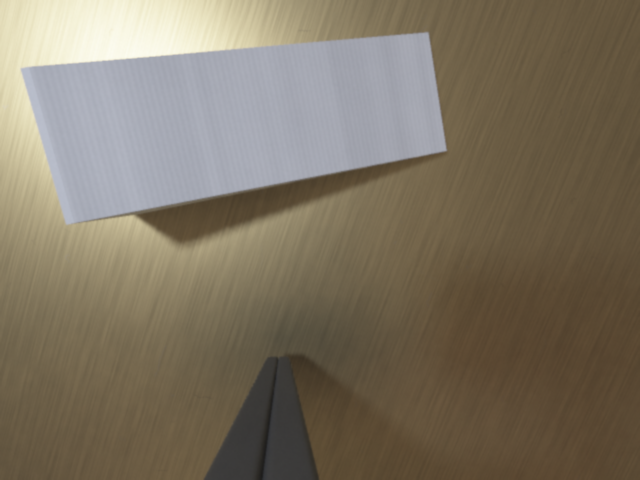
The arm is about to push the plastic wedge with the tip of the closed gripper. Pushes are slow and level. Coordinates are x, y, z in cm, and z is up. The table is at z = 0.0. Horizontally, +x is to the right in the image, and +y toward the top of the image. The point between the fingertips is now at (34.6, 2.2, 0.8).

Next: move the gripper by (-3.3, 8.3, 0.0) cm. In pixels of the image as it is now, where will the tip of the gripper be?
(161, 93)

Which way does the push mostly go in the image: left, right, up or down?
up

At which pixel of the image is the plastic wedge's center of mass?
(223, 131)

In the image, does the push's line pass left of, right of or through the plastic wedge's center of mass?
Left of it

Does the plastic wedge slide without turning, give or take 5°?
No

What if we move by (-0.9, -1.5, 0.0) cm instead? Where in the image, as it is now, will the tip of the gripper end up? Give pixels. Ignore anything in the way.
(251, 406)
